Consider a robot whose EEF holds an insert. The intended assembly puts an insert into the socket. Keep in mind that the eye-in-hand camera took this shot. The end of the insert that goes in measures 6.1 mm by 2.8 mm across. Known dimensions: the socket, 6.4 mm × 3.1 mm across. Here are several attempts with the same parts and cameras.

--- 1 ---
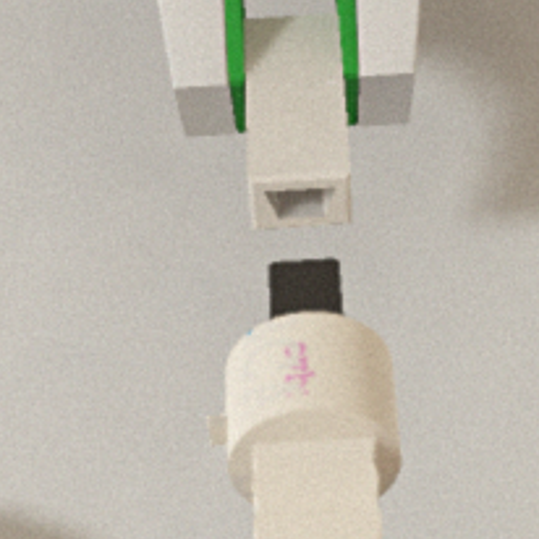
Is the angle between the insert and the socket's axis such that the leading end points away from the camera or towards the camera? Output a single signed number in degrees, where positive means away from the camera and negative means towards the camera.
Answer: 0
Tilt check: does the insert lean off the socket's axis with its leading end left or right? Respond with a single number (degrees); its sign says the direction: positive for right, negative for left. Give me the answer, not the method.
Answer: 0
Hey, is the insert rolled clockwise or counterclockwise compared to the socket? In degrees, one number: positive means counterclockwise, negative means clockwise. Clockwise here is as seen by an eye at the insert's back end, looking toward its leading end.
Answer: 0

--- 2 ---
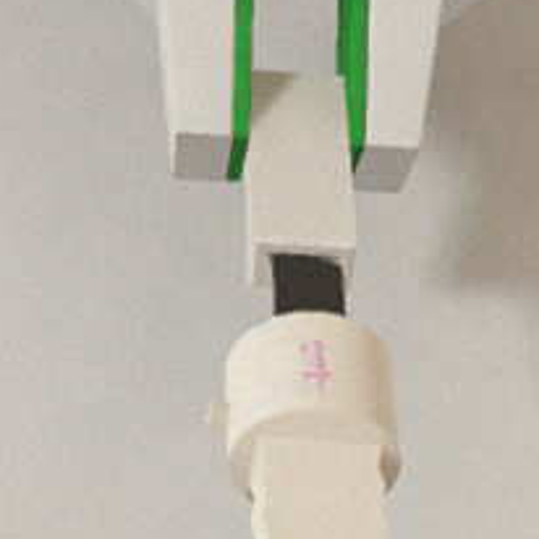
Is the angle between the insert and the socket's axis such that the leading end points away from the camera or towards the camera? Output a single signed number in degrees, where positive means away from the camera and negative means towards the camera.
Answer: 0
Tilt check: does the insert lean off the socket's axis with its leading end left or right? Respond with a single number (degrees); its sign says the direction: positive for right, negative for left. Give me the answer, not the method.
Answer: 0
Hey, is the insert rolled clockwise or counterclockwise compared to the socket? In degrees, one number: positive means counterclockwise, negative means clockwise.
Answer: -4

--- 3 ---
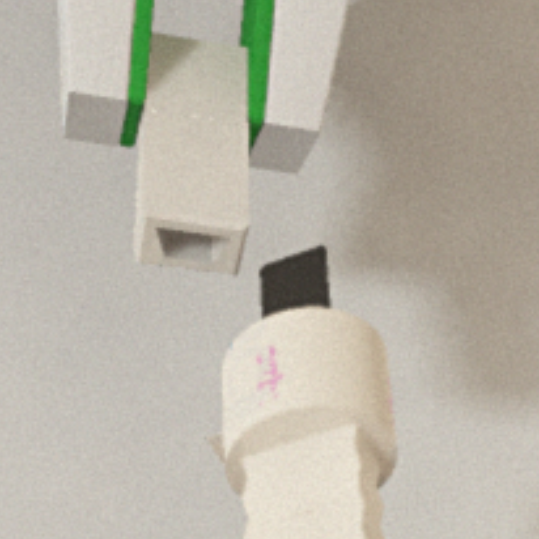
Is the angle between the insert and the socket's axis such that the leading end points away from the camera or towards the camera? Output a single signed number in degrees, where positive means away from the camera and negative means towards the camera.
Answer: 1
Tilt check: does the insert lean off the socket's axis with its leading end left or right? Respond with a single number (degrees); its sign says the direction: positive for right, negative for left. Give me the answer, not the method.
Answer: -1
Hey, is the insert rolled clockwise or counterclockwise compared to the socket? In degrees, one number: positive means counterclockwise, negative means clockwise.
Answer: 34

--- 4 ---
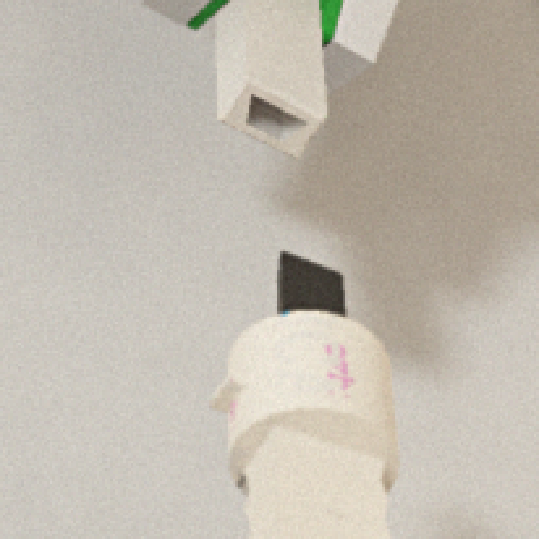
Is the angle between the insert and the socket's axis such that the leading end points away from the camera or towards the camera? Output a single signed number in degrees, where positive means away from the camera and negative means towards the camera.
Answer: 0
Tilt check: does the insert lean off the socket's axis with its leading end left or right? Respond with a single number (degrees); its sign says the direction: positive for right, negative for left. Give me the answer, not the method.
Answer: 0
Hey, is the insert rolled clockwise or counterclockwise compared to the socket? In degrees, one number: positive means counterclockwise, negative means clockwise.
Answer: 5

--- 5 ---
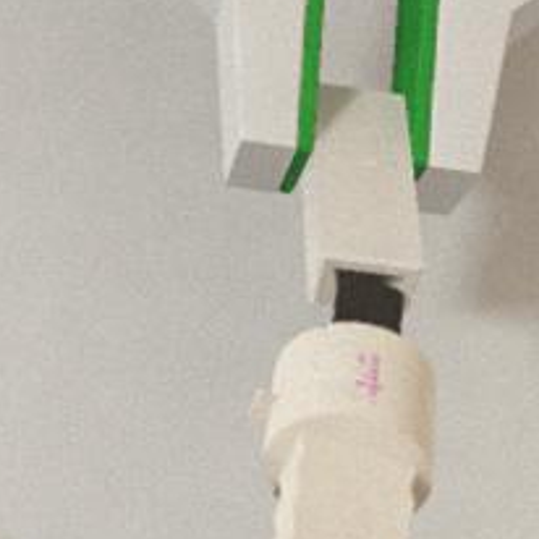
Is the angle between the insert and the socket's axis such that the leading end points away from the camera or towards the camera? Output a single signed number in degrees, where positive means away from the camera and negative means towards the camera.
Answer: 3
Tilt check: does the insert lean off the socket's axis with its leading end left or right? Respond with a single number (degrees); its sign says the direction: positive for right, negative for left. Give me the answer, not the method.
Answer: 7
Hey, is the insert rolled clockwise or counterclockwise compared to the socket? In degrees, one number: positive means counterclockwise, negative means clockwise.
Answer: -9

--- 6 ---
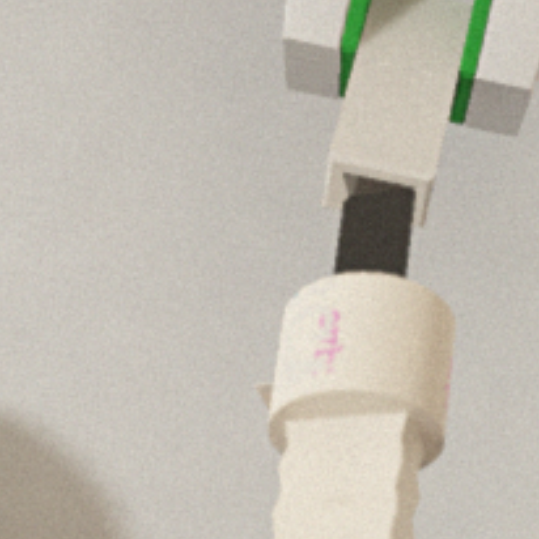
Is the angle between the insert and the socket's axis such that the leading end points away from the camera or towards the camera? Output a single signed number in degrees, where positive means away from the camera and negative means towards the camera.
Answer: -9
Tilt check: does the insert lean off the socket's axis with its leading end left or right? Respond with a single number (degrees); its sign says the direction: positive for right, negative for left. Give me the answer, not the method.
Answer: -6
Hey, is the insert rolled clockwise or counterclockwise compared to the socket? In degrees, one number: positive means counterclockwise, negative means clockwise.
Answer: 22

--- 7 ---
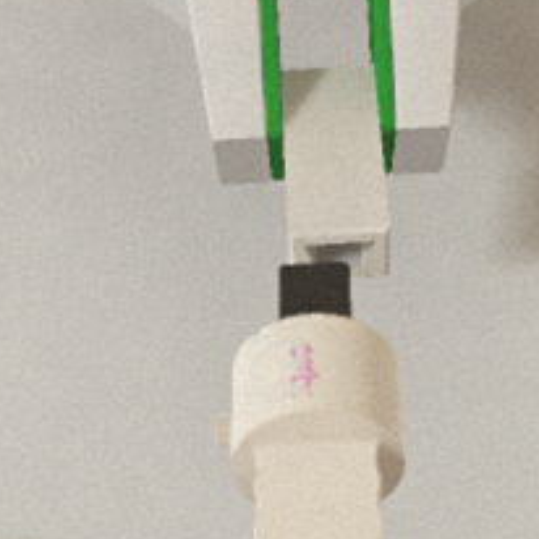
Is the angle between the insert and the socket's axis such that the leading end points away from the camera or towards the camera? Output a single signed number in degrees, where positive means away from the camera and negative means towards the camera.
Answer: 1
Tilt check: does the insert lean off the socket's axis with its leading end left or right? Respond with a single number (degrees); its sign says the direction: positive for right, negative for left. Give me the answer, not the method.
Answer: 2
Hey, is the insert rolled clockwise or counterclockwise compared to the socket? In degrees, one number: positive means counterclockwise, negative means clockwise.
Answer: 0

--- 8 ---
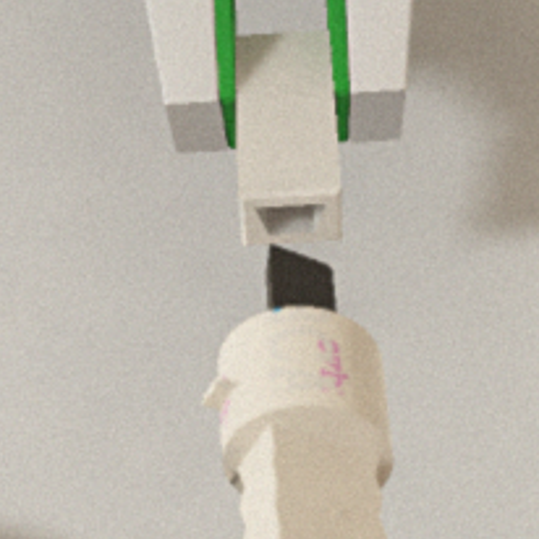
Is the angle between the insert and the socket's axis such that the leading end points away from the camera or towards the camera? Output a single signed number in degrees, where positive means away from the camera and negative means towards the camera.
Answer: -2
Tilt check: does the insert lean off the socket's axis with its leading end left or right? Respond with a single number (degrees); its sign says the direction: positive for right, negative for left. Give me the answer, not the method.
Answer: -1
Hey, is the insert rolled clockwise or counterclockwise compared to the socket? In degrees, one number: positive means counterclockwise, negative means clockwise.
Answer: -30
